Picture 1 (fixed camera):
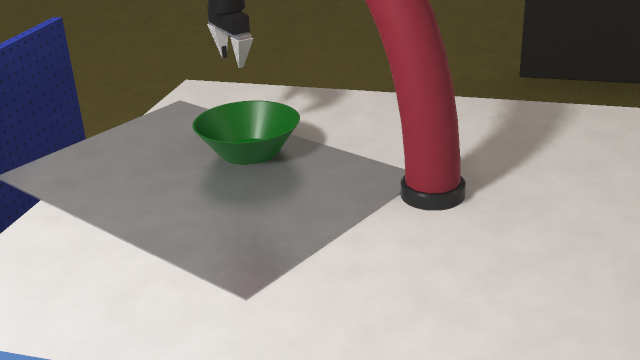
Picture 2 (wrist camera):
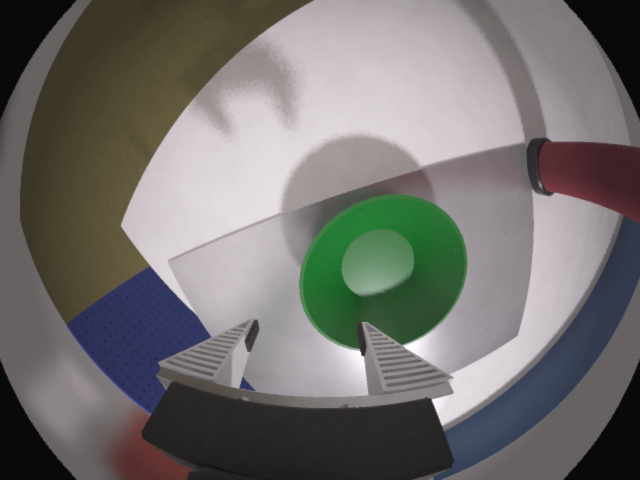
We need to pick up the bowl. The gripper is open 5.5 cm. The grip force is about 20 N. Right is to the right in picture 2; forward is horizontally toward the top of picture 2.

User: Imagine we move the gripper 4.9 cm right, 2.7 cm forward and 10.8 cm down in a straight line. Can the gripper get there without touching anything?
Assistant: No.
